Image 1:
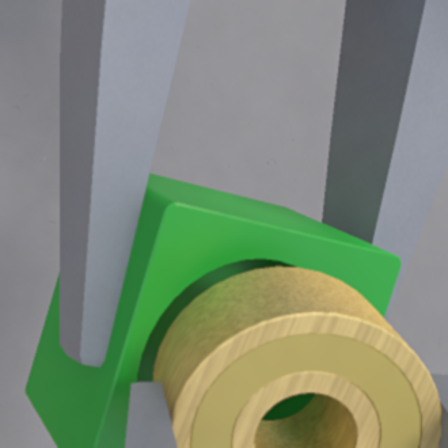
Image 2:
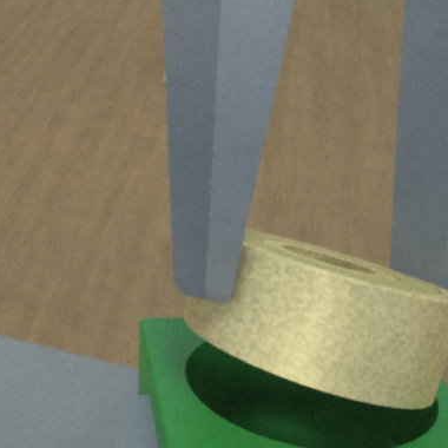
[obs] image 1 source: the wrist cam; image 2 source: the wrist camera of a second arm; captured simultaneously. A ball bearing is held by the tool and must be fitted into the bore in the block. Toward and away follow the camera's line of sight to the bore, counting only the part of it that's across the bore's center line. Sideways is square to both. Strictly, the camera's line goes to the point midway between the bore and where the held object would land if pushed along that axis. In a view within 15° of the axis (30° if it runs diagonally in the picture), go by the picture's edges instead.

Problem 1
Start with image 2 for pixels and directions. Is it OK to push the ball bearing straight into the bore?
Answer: Not yet. Swing the ball bearing's back end 11° left and 13° toward the camera, pivoting on its leading end. Move the ball bearing 0.9 mm right and 2.1 mm away from the camera. Then guide it straight in.
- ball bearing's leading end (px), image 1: (273, 379)
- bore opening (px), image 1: (244, 371)
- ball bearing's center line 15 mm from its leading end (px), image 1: (302, 432)
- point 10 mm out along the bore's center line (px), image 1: (276, 398)
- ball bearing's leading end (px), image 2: (301, 351)
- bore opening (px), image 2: (305, 379)
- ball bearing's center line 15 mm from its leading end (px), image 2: (325, 268)
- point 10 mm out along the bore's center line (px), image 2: (309, 326)
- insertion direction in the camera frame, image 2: [0.00, 0.98, 0.21]
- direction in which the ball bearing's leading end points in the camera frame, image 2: [-0.25, 0.97, 0.05]
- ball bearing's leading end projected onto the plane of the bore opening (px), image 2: (299, 384)
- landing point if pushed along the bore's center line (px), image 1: (254, 364)
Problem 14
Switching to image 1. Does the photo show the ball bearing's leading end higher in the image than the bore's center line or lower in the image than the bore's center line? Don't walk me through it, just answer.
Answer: higher
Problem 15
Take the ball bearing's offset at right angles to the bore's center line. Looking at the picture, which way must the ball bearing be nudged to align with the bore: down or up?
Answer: Down
